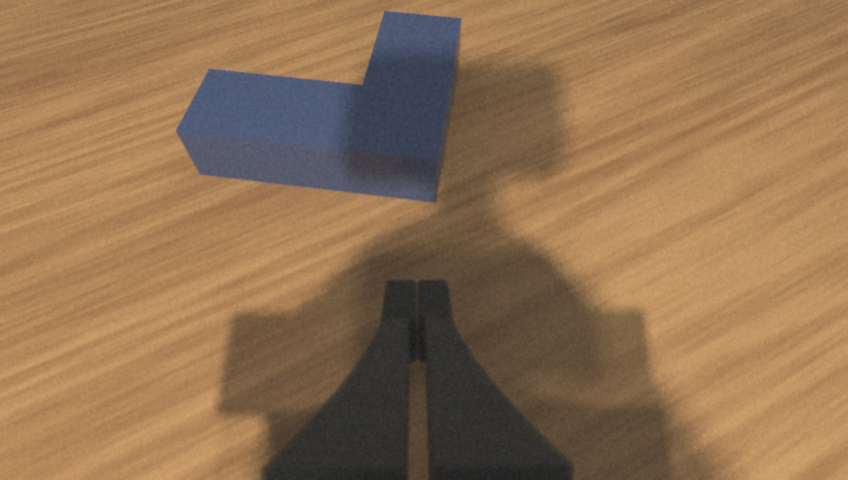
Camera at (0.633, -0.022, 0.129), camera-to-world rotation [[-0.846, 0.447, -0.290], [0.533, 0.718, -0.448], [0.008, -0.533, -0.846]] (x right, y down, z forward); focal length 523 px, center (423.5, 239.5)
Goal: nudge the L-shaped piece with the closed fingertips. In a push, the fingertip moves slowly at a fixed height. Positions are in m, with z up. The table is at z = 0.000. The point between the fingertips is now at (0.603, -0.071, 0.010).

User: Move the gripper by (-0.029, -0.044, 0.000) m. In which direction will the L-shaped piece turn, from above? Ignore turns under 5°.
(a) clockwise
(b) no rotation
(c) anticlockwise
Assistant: c
